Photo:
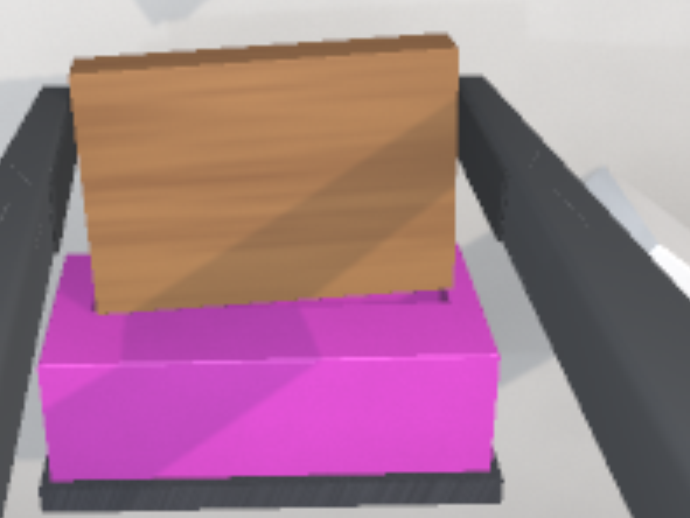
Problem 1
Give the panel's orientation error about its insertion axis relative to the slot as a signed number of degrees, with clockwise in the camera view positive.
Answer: -2°
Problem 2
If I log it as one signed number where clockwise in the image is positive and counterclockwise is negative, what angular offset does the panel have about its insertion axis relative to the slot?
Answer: -2°
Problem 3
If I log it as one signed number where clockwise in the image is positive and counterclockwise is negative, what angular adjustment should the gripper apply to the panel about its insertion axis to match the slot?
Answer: 2°
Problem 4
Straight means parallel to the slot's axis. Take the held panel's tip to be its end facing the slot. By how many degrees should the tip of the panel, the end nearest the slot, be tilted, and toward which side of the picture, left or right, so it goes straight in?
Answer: 2° to the left
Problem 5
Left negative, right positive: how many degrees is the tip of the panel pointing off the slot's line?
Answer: 2°
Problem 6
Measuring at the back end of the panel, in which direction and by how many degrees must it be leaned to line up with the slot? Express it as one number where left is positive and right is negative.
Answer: -2°
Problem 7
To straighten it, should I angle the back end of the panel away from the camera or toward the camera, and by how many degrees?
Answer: Toward the camera, 2 degrees
